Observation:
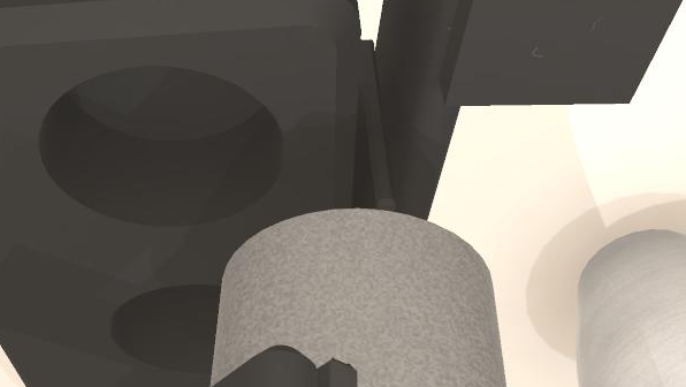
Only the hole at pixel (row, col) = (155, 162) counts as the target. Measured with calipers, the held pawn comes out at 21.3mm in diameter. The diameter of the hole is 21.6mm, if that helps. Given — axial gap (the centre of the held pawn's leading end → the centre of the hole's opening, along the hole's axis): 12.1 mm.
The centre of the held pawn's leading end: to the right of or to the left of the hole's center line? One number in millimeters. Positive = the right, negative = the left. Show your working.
Leading end at (353, 290), hole at (162, 155)
Gap along the axis ≈ 12.1 mm
Pushed straight in, it lands at (342, 174)
Its miss has a component of 179.9 px to the right
Scale that way ≈ 11.33 px/mm
Offset = 179.9 / 11.33 = 15.9 mm
So: 15.9
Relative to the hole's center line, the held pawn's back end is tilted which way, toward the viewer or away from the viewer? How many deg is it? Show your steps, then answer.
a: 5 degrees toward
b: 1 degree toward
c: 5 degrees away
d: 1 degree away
If it were straight, the held pawn would be seen about 59° from end-on
It's seen about 54° from end-on
Its back end leans 59 - 54 = 5° toward the viewer, so its leading end points away from the viewer
So: a
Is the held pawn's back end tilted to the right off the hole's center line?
no
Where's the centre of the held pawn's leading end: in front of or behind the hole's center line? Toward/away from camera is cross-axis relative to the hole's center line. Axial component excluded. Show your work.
Leading end at (353, 290), hole at (162, 155)
Gap along the axis ≈ 12.1 mm
Pushed straight in, it lands at (342, 174)
Its miss has a component of 23.0 px away from the viewer
Scale that way ≈ 7.2 px/mm
Offset = 23.0 / 7.2 = 3.2 mm
So: behind
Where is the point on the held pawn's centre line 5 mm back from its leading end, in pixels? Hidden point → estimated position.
(354, 343)
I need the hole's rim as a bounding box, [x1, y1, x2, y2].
[39, 66, 284, 226]
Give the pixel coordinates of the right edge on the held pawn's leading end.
(483, 297)
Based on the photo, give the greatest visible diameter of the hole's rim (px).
247 px
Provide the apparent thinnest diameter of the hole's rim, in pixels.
159 px
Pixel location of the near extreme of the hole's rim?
(148, 66)
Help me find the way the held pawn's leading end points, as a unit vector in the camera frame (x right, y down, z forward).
[0.12, -0.76, 0.64]
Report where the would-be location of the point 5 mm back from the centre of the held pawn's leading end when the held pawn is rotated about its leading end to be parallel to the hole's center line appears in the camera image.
(359, 345)
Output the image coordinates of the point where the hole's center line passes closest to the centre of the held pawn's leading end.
(154, 272)
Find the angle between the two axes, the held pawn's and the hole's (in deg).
6 degrees
